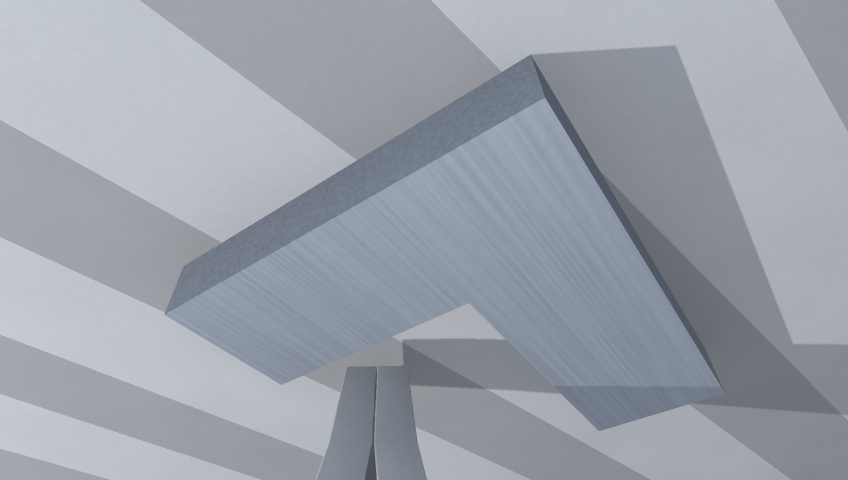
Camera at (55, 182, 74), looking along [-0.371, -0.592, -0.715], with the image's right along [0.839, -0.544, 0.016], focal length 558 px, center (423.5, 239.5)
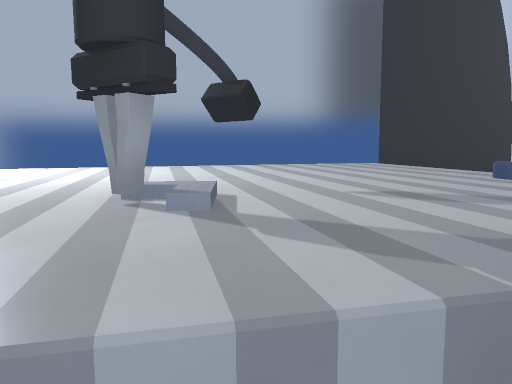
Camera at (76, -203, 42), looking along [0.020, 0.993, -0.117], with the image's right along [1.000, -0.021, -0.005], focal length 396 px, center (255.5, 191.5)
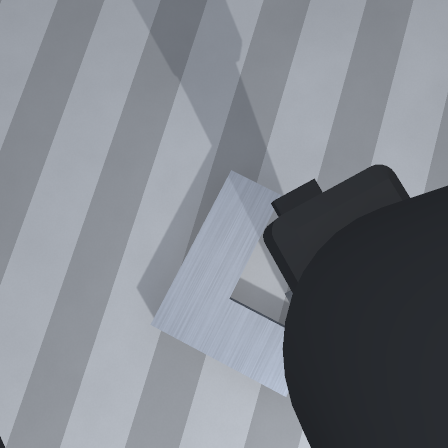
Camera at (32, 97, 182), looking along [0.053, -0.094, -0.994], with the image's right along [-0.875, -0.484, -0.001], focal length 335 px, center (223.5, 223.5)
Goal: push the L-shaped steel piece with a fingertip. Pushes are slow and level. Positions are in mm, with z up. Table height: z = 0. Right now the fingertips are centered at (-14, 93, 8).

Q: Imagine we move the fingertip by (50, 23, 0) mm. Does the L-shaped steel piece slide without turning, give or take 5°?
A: Yes
